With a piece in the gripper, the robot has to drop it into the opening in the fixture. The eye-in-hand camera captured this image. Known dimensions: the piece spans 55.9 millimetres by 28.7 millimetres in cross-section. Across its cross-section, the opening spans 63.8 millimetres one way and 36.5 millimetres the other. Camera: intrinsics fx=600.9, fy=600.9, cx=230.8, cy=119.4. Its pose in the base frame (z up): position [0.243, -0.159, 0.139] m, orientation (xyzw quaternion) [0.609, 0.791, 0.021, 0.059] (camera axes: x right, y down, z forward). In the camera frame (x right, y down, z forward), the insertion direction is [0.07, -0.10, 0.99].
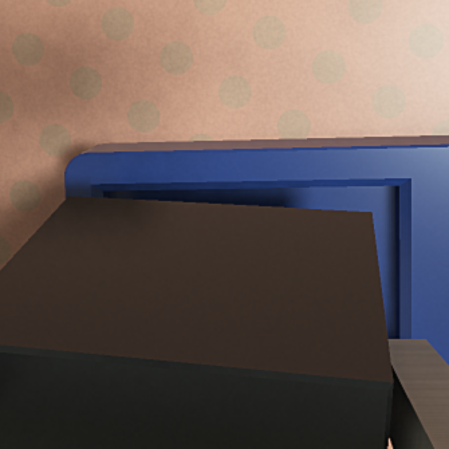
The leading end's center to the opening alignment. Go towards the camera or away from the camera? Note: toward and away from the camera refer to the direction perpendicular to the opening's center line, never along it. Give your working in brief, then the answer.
Leading end at (217, 269), opening at (250, 273)
Gap along the axis ≈ 14.6 mm
Pushed straight in, it lands at (223, 245)
Its miss has a component of 22.8 px towards the camera
Scale that way ≈ 4.51 px/mm
Offset = 22.8 / 4.51 = 5.1 mm
=> away
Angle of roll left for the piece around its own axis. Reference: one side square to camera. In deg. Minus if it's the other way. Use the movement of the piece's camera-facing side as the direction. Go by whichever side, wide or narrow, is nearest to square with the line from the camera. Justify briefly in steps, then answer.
Across its leading end, its midline runs from (80, 260) to (364, 280)
Square to the camera, that would run from (82, 224) to (355, 316)
So it's rolled about 17° left
=> +17
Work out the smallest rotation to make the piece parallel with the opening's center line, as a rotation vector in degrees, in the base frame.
[-2, -14, 0]
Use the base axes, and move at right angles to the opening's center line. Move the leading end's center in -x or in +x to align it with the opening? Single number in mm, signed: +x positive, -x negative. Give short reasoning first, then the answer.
Move right ≈ 6.8 mm, along [-0.09, 1.00, 0.00]
Move away from the camera ≈ 5.0 mm, along [1.00, 0.09, 0.00]
x: 6.8 × -0.09 + 5.0 × 1.0 = 4.4 mm
=> +4.4
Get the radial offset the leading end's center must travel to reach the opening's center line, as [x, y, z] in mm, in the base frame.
[4.4, 7.2, 0.0]
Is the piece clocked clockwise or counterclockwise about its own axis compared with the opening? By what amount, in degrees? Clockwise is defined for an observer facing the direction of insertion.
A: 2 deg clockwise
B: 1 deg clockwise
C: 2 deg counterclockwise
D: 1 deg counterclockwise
A
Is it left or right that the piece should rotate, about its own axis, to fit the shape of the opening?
left
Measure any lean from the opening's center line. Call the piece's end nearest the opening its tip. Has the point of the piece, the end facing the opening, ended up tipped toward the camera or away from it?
Toward the camera
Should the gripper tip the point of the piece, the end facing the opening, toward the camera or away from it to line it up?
Away from it
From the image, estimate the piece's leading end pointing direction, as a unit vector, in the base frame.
[-0.25, 0.03, -0.97]
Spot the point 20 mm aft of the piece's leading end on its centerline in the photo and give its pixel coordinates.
(194, 340)
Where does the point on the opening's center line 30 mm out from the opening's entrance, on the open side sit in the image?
(244, 339)
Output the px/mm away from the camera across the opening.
4.5
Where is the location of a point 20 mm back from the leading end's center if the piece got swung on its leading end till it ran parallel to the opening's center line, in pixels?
(205, 314)
